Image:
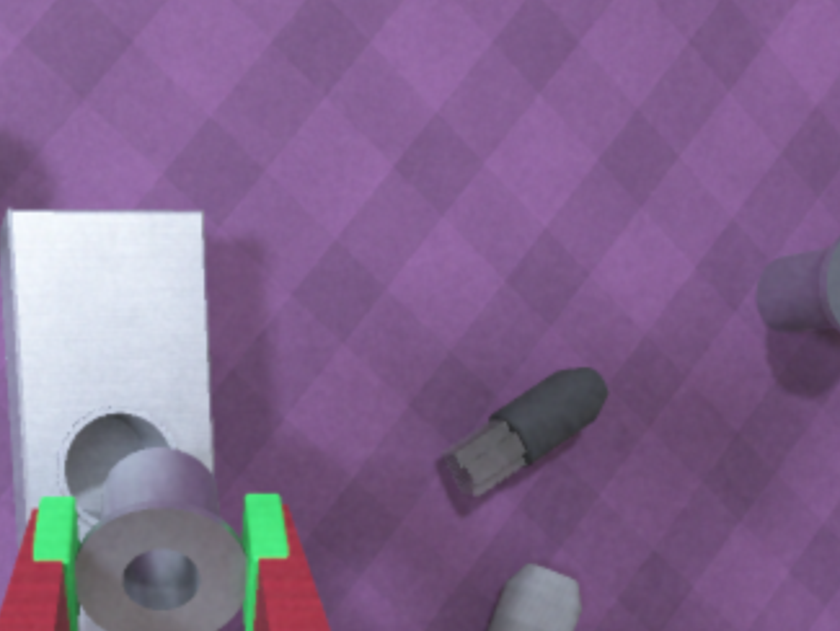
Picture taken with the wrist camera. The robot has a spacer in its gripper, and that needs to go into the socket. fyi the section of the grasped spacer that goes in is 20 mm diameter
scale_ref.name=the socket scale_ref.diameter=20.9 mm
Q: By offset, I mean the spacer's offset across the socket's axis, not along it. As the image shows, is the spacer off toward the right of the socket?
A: Yes
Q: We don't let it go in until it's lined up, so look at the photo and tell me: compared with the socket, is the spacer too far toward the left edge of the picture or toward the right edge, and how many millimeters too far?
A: Toward the right edge, 4.2 mm
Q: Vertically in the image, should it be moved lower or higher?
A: Higher
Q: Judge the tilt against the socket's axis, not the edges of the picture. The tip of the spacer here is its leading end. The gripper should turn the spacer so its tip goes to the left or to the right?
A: So the tip goes to the left.
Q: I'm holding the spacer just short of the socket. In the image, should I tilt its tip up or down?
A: Down
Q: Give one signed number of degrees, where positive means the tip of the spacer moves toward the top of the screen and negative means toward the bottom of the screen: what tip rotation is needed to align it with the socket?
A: -29.1
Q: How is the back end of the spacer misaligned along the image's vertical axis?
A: Tilted down
